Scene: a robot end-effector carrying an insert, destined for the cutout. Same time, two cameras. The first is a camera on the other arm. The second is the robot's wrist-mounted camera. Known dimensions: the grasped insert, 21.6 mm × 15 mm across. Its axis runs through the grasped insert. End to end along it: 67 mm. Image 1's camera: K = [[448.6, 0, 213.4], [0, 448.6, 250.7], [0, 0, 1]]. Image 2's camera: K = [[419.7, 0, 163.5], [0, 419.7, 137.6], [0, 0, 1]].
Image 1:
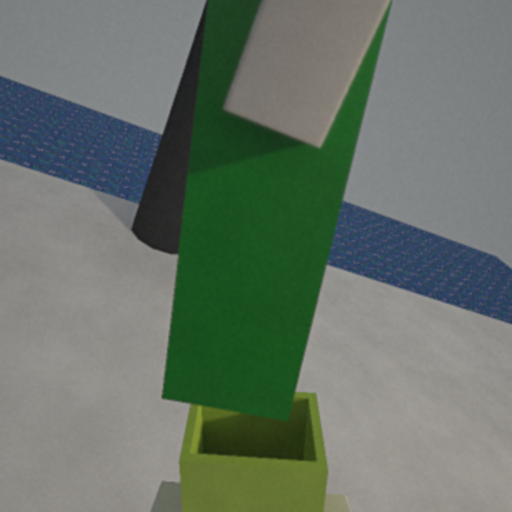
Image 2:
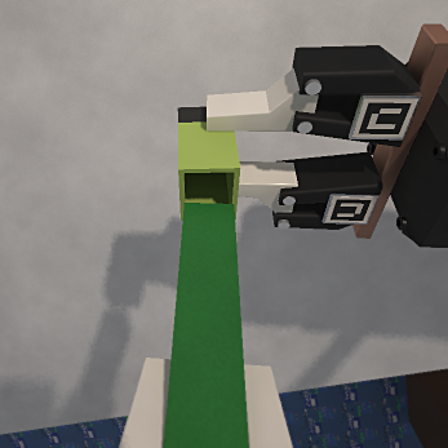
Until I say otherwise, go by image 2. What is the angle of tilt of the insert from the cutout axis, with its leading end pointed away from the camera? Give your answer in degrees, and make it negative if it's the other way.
9

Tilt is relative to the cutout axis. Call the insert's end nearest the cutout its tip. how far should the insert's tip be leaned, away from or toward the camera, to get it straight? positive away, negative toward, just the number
-9°

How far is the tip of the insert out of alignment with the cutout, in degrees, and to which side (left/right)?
3 degrees, right

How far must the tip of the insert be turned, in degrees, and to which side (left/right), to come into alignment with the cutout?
3 degrees, left

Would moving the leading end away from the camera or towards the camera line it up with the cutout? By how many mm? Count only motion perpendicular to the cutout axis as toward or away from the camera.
4.9 mm towards

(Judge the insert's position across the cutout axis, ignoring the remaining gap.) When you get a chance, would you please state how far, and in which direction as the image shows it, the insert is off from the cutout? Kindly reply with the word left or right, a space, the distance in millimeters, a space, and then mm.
left 0.8 mm

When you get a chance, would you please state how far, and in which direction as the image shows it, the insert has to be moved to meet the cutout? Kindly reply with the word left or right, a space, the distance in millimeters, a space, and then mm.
right 0.8 mm
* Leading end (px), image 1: (227, 382)
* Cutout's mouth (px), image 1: (253, 423)
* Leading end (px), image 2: (208, 228)
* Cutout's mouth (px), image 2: (208, 196)
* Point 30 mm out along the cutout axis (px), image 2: (215, 280)
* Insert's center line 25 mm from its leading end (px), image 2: (207, 296)
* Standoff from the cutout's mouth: 9.2 mm
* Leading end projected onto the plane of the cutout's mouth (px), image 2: (207, 206)
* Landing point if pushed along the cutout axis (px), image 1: (227, 420)

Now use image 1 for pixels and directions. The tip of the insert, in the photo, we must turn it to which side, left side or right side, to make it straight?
right
